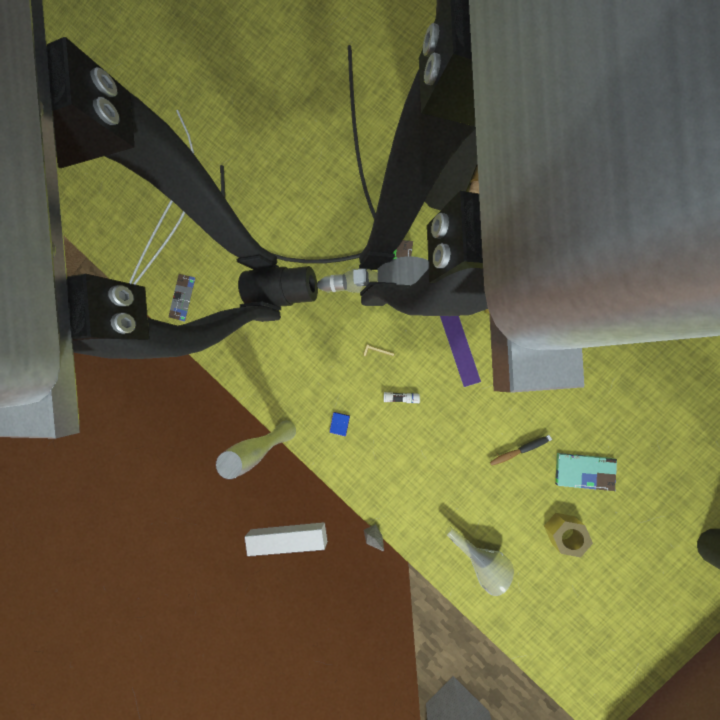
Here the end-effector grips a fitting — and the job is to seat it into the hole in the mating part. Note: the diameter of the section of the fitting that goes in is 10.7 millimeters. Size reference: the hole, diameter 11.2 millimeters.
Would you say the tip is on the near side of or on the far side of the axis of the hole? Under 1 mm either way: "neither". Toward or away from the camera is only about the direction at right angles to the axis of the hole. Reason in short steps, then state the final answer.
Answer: Tip at (318, 285), hole at (312, 284)
Gap along the axis ≈ 2.6 mm
Pushed straight in, it lands at (315, 285)
Its miss has a component of 2.5 px to the far side
Scale that way ≈ 0.5 px/mm
Offset = 2.5 / 0.5 = 5.0 mm
=> Far side

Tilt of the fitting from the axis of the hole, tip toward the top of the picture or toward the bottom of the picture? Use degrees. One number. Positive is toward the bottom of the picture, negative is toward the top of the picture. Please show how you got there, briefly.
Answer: Tip at (318, 285)
50 mm back along its center line: (393, 276)
If it were straight, that would be at (393, 277)
The difference has a component of 1.2 px toward the top of the picture
At about 1.65 px/mm, that's 1.2 / 1.65 = 0.7 mm
Its rear end leans asin(0.7 / 50) = 1° that way, so its tip points toward the bottom of the picture
=> +1
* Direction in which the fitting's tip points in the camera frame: [-0.97, 0.05, 0.22]
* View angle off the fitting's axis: 70°
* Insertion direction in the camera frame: [-0.98, 0.04, 0.18]
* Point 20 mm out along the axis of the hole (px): (341, 281)
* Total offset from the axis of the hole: 5.2 mm
